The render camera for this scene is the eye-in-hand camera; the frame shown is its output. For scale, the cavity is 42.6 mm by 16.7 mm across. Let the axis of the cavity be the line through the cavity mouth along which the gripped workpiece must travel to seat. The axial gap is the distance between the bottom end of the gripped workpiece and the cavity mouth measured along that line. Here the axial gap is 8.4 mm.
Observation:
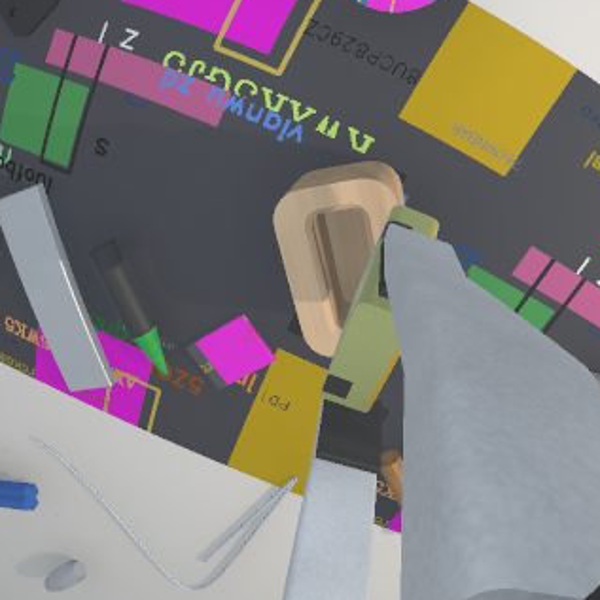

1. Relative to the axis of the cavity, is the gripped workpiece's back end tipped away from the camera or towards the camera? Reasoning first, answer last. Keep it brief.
Leading end at (394,261)
30 mm back along its center line: (373,330)
If it were straight, that would be at (389,305)
The difference has a component of 30.2 px away from the camera
At about 3.43 px/mm, that's 30.2 / 3.43 = 8.8 mm
Its back end leans asin(8.8 / 30) = 17° that way, so its leading end points towards the camera
=> away
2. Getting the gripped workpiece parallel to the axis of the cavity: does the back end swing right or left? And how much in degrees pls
5 deg right
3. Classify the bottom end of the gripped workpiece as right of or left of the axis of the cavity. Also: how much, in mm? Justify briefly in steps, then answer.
Leading end at (394,261), cavity at (347,274)
Gap along the axis ≈ 8.4 mm
Pushed straight in, it lands at (395,252)
Its miss has a component of 42.0 px right
Scale that way ≈ 3.14 px/mm
Offset = 42.0 / 3.14 = 13.4 mm
=> 13.4 mm right
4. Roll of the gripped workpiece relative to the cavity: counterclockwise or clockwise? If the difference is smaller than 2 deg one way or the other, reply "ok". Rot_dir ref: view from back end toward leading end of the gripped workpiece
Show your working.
Across its leading end, its midline runs from (372,253) to (416,270)
Matched to the cavity, that would run from (371,263) to (417,261)
So it's rolled about 30° clockwise
=> clockwise
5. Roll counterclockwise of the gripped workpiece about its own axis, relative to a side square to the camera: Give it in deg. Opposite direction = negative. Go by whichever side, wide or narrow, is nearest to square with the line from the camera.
-6
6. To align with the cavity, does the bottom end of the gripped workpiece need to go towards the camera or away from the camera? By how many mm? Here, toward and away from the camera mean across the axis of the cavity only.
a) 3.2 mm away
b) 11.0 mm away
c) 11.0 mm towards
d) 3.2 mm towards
b
